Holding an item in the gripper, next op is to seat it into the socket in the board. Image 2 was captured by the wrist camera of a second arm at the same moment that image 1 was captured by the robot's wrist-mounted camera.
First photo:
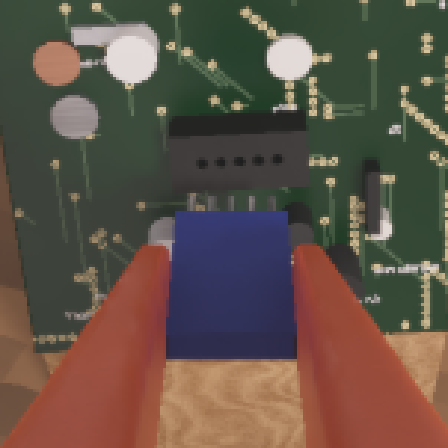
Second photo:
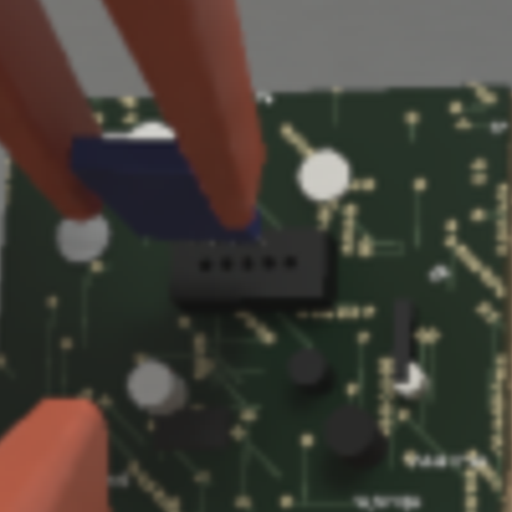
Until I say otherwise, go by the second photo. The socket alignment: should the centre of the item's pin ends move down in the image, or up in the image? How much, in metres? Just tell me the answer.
0.0000 m
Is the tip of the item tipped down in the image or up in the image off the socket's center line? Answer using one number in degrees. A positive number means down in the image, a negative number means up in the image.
0
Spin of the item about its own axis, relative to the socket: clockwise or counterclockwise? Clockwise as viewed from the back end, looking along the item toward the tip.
clockwise
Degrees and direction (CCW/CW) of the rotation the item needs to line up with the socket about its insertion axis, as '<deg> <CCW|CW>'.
4 CCW
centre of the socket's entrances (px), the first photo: (239, 162)
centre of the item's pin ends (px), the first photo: (231, 198)
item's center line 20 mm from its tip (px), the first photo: (231, 281)
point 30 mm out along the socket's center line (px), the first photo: (240, 280)
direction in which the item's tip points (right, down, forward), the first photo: [0.00, -0.45, 0.90]
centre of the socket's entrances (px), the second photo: (247, 263)
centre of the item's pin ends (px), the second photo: (216, 241)
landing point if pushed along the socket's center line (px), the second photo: (238, 264)
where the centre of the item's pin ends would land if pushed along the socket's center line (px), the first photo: (231, 163)
